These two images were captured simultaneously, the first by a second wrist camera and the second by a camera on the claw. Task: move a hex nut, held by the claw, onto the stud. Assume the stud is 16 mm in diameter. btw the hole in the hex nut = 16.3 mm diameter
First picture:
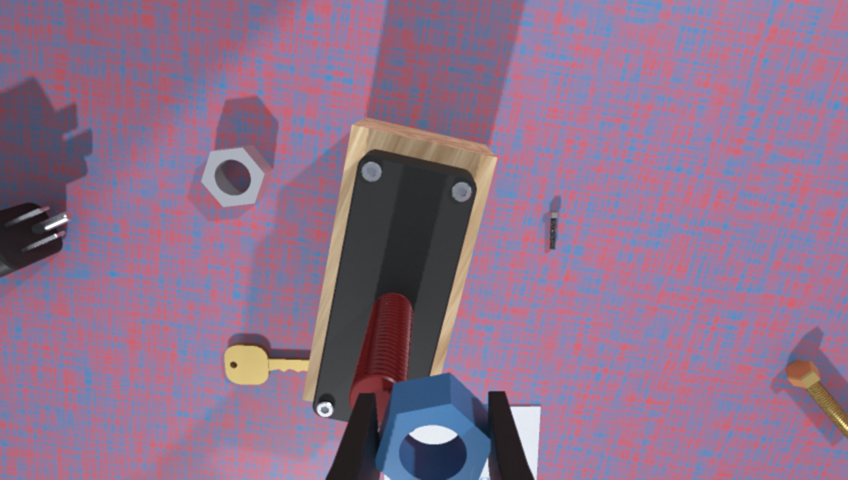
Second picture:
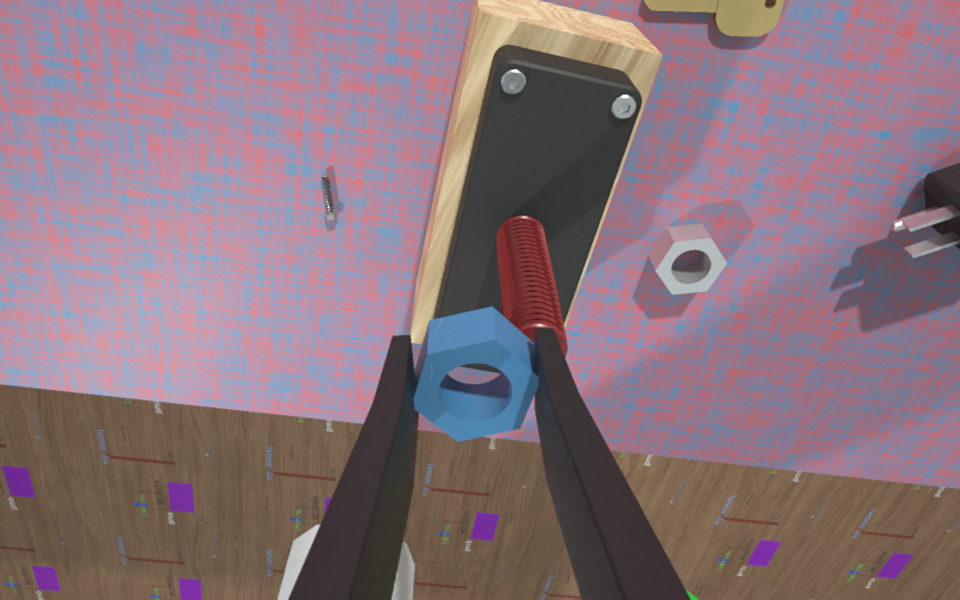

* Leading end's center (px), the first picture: (433, 418)
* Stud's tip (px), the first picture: (376, 400)
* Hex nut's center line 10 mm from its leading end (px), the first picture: (433, 444)
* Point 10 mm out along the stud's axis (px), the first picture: (373, 423)
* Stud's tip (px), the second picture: (536, 350)
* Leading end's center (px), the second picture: (474, 356)
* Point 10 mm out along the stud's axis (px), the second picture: (540, 376)
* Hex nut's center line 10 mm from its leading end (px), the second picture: (475, 382)
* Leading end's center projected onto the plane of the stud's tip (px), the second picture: (474, 344)
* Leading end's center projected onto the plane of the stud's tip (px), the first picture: (433, 407)
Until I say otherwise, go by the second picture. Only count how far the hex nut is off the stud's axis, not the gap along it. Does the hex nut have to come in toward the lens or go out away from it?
out
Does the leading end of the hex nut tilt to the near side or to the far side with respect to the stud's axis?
Far side
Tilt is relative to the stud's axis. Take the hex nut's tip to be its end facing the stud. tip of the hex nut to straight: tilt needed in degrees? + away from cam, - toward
-2°
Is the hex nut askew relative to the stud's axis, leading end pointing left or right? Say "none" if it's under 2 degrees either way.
none
